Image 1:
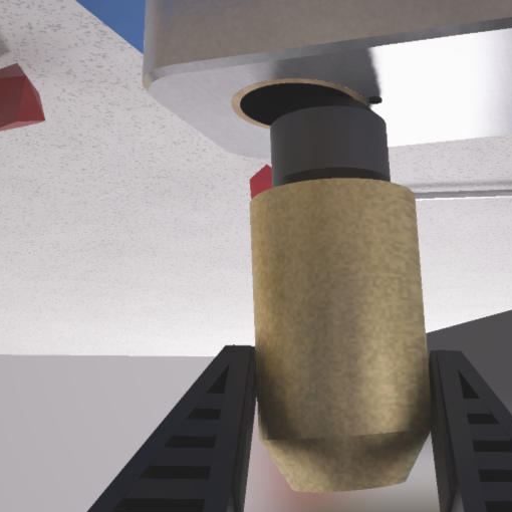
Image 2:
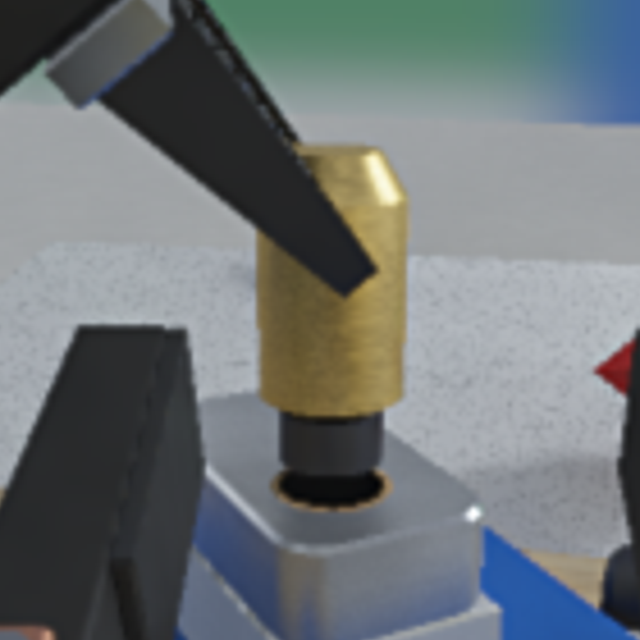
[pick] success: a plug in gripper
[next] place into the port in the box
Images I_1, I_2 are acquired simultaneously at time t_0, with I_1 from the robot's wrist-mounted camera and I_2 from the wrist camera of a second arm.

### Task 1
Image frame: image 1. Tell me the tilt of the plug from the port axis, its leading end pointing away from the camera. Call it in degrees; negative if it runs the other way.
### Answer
0
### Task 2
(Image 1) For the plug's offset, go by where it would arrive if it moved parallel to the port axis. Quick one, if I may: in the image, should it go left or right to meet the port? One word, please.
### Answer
left
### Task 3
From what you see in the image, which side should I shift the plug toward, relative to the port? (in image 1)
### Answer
The left
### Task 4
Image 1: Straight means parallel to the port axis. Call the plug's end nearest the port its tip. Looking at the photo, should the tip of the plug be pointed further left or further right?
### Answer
It should be pointed further right.
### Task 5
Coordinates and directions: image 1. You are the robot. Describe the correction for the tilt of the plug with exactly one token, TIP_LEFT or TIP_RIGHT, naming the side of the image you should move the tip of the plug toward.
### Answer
TIP_RIGHT
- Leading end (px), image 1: x=327, y=112
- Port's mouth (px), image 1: x=300, y=108
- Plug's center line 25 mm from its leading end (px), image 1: x=337, y=277
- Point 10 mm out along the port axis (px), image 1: x=299, y=172
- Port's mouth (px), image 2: x=331, y=484
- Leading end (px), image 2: x=330, y=471
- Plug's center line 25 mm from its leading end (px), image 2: x=331, y=327
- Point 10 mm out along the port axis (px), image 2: x=332, y=428
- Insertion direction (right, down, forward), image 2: [-0.03, 0.95, 0.31]
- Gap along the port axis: 0.5 mm
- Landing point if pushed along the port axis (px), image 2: x=330, y=474
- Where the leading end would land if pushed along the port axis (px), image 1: x=327, y=109
